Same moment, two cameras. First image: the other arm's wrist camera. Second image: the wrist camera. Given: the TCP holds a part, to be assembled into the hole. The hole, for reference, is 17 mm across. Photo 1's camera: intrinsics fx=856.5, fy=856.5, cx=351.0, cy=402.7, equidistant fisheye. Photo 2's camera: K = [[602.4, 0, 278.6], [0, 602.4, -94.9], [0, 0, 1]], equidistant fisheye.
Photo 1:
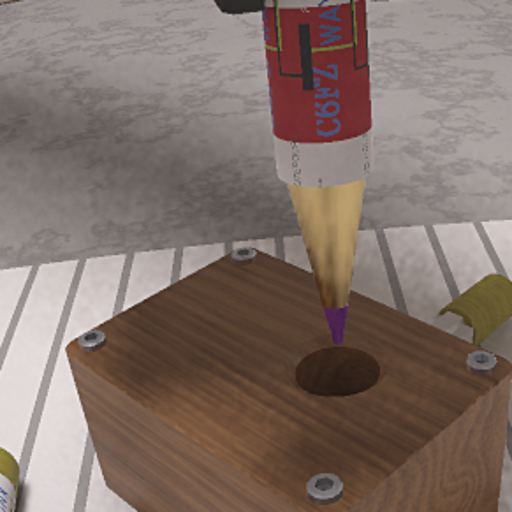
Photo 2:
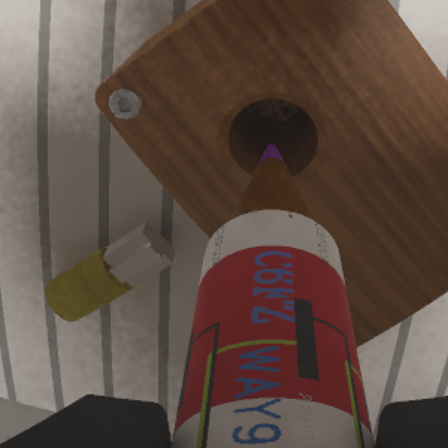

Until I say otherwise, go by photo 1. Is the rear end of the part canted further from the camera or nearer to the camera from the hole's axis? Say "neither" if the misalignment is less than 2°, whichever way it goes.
Further
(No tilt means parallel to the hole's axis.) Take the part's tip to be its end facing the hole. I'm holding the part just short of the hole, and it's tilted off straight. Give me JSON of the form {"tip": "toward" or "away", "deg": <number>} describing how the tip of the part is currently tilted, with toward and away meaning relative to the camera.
{"tip": "toward", "deg": 3.4}
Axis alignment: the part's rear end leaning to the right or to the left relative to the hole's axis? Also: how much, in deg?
0.7° left
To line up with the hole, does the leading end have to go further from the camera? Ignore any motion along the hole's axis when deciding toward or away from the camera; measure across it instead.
Yes
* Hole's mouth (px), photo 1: [337, 363]
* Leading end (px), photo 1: [338, 342]
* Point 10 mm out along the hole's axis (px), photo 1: [334, 321]
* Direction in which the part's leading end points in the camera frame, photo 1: [0.05, 0.81, 0.58]
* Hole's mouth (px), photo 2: [273, 144]
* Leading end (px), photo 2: [271, 148]
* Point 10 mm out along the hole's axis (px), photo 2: [272, 165]
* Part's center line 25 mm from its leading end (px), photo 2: [271, 223]
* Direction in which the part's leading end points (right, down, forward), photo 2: [-0.01, -0.04, 1.00]
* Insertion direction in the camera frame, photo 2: [-0.01, 0.02, 1.00]
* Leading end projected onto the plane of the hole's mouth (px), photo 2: [271, 135]
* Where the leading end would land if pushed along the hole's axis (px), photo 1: [339, 368]
